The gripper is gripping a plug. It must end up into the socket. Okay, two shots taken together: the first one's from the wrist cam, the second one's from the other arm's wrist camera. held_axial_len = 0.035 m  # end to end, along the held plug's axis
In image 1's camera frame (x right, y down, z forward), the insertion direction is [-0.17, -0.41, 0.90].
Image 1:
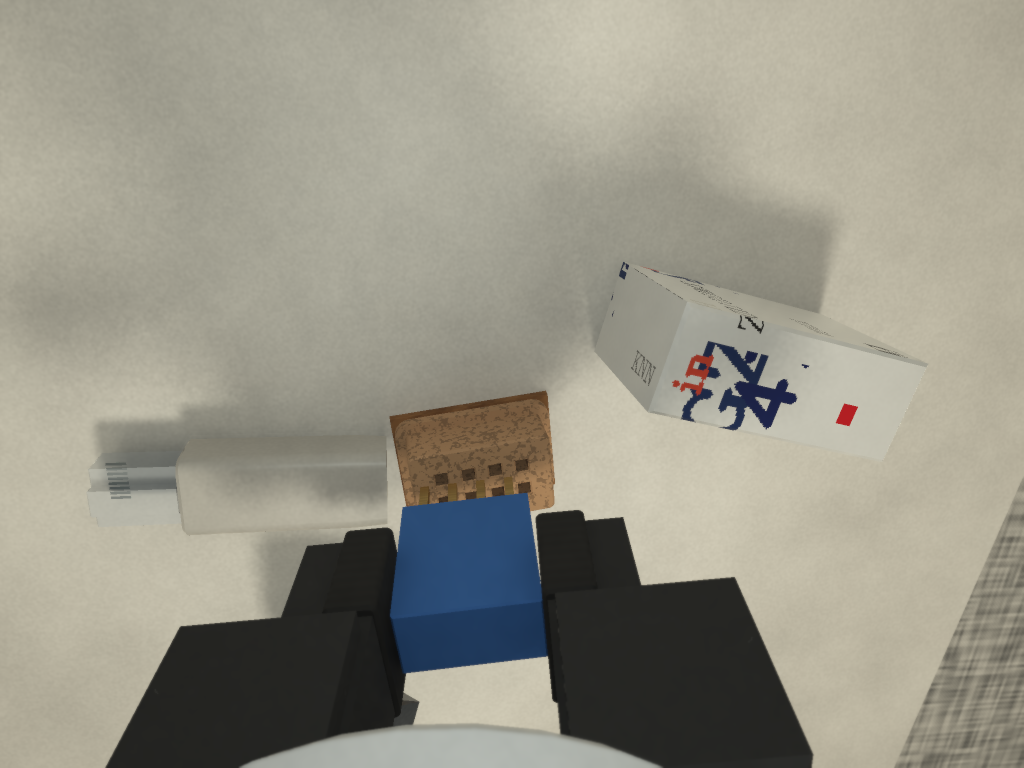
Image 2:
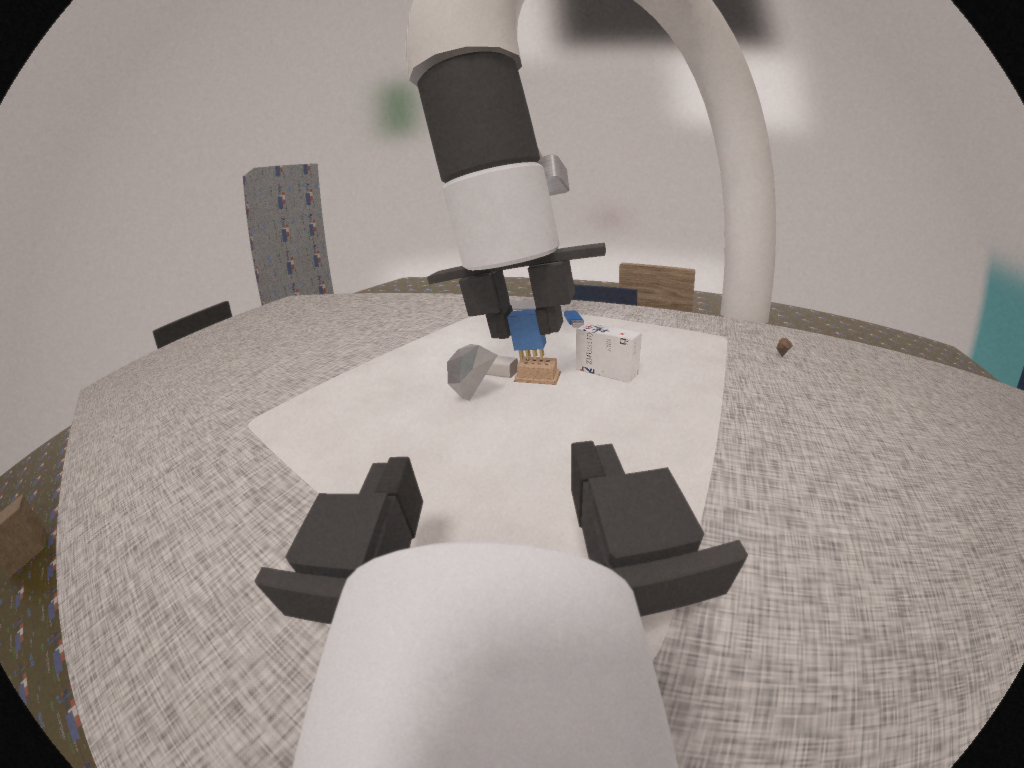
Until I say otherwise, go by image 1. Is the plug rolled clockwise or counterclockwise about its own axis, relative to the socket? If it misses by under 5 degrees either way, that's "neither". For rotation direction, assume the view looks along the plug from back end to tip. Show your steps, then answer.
Across its tip, its midline runs from (423, 501) to (513, 491)
Matched to the socket, that would run from (423, 502) to (513, 491)
So it's rolled about 0°
=> neither
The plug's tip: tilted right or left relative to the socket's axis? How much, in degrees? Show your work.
Tip at (468, 496)
30 mm back along its center line: (470, 615)
If it were straight, that would be at (491, 608)
The difference has a component of 22.1 px left
At about 6.84 px/mm, that's 22.1 / 6.84 = 3.2 mm
Its back end leans asin(3.2 / 30) = 6° that way, so its tip points right
=> 6 degrees right
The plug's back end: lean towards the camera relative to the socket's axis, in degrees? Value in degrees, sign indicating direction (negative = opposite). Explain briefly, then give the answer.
If it were straight, the plug would be seen about 34° from end-on
It's seen about 35° from end-on
Its back end leans 35 - 34 = 1° farther from the camera, so its tip points closer to the camera
=> -1
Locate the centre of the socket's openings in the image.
(483, 484)
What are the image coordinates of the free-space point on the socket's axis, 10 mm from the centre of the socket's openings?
(491, 514)
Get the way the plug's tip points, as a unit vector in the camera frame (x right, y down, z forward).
[-0.07, -0.44, 0.89]
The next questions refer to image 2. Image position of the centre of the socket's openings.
(537, 361)
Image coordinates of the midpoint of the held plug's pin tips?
(532, 357)
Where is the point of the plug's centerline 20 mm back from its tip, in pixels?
(527, 332)
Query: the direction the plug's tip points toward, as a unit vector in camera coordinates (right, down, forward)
[0.18, 0.86, 0.48]
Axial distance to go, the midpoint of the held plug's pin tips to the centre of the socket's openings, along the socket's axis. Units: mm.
3.3 mm
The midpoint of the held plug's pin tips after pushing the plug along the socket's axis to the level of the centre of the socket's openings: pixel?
(532, 361)
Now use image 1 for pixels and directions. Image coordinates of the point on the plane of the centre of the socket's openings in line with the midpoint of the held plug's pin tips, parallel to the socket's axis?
(466, 487)
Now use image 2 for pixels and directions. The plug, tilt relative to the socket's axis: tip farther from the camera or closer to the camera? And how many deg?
0 degrees
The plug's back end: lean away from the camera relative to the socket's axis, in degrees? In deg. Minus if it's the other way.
0
